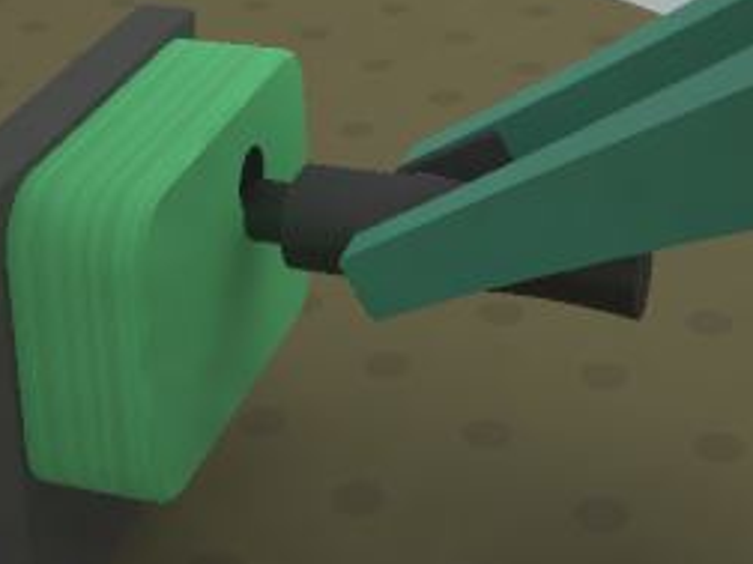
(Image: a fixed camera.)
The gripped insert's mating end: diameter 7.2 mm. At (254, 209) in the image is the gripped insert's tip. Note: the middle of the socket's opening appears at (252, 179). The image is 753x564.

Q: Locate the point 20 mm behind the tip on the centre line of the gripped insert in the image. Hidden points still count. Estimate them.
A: (419, 230)

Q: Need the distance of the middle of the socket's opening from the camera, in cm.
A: 20.9 cm

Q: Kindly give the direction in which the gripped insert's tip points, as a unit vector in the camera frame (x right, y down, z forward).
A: [-0.95, -0.06, 0.32]

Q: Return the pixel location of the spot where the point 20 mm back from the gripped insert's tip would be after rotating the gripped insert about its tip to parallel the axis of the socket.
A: (419, 230)

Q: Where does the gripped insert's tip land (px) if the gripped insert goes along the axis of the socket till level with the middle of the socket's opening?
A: (253, 209)

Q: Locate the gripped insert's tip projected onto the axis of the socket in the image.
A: (253, 179)

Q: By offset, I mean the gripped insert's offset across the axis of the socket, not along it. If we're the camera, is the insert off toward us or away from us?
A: away from us

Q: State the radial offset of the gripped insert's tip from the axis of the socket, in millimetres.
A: 3.8 mm
